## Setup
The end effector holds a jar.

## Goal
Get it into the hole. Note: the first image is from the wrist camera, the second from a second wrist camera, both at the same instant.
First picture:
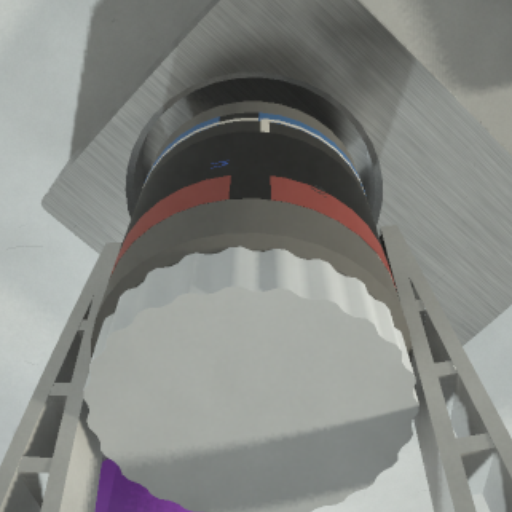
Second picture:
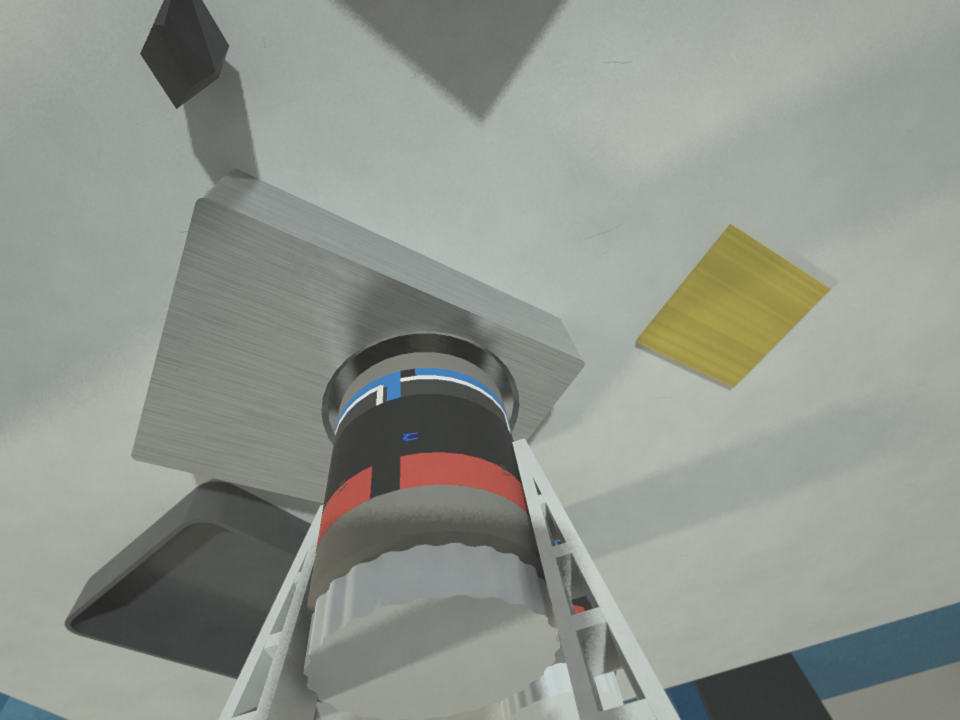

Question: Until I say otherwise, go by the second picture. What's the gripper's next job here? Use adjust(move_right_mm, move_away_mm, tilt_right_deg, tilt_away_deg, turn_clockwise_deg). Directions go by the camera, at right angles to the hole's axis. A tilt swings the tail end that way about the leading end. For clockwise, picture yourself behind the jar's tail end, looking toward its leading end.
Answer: adjust(0.1, 0.4, 0, 0, 0)
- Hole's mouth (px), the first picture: (253, 197)
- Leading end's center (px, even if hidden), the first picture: (253, 201)
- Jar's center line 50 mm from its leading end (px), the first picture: (252, 301)
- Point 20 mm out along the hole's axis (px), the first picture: (252, 231)
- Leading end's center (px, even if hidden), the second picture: (423, 417)
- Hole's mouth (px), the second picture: (423, 415)
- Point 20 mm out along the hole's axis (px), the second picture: (425, 452)
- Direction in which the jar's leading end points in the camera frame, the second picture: [-0.13, -0.56, 0.82]
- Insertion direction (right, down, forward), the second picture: [-0.14, -0.56, 0.81]
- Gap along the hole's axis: 2 mm
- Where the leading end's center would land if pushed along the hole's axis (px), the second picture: (423, 414)
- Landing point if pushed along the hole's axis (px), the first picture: (253, 199)
